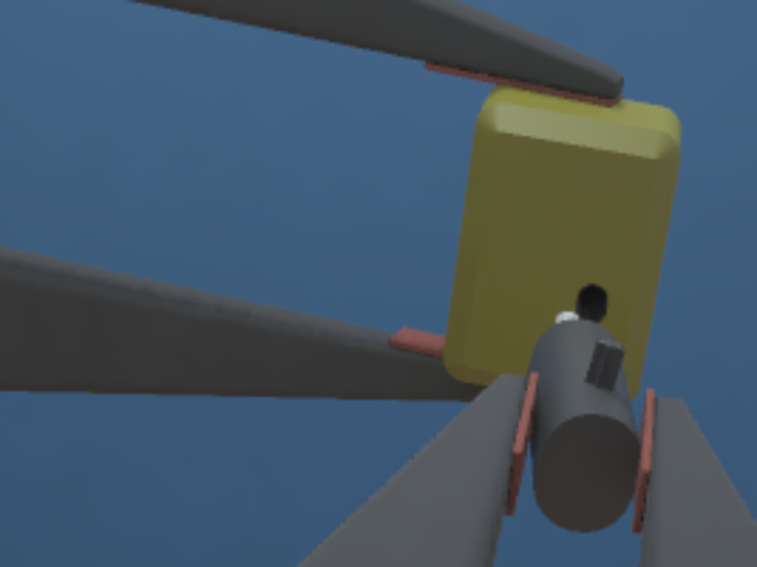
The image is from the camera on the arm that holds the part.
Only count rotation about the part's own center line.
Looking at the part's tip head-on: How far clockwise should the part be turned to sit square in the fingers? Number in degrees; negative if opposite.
9
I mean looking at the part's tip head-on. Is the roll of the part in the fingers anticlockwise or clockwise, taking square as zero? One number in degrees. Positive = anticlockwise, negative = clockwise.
9
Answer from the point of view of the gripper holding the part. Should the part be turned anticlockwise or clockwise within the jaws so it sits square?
Anticlockwise
